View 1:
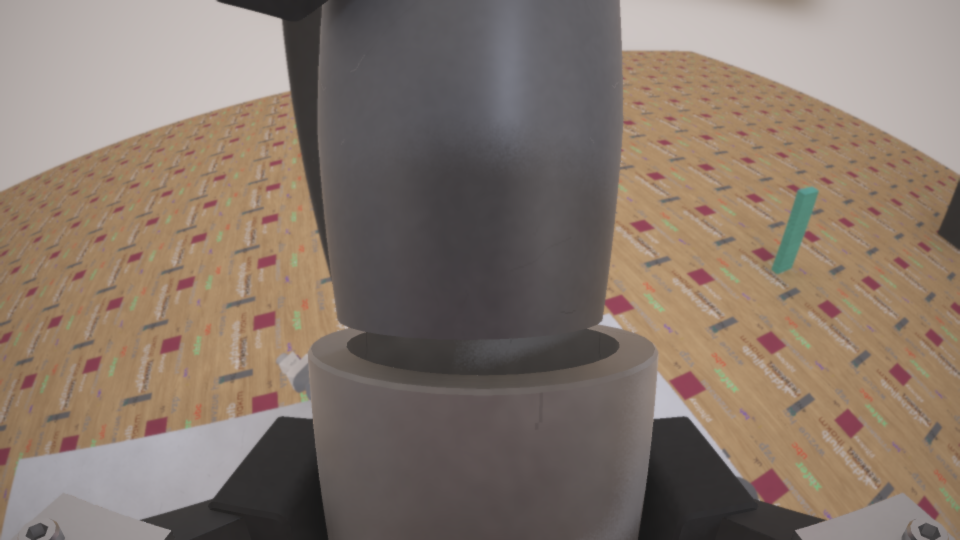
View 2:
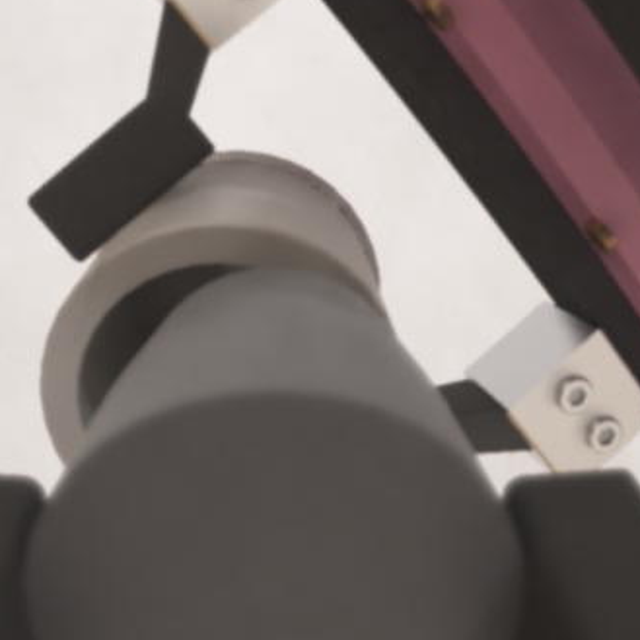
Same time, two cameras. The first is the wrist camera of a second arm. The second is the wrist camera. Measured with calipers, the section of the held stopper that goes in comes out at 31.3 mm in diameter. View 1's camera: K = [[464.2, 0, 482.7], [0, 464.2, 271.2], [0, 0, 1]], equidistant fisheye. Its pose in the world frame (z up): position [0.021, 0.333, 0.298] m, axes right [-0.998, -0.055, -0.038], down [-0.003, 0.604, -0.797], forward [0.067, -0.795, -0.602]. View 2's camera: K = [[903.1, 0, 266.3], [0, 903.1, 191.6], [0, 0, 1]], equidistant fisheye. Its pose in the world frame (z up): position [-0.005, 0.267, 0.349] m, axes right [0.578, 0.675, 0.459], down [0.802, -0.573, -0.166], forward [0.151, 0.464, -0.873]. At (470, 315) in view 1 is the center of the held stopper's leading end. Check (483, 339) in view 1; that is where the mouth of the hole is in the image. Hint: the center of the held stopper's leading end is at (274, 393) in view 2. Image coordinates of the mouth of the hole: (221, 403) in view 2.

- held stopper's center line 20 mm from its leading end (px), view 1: (470, 123)
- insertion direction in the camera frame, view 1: [0.00, 1.00, 0.04]
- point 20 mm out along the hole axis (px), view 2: (209, 496)
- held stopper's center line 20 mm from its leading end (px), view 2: (274, 489)
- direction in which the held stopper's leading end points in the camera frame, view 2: [0.01, -0.19, 0.98]
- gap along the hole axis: 4 mm
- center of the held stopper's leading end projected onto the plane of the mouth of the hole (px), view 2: (274, 379)
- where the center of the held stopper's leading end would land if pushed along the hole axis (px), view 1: (470, 351)

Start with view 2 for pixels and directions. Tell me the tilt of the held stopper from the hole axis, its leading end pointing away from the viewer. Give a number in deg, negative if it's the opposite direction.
0

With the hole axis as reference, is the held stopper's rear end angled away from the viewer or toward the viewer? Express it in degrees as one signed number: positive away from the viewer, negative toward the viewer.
0

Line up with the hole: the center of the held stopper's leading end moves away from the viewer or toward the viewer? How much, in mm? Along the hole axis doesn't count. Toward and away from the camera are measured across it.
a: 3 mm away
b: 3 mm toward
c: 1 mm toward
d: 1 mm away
a

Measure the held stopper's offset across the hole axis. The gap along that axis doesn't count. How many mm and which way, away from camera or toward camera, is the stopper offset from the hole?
3 mm toward the camera.

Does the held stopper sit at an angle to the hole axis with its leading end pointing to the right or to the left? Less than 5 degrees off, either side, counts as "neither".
neither

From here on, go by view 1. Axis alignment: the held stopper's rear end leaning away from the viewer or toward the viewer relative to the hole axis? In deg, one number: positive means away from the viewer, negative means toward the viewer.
0
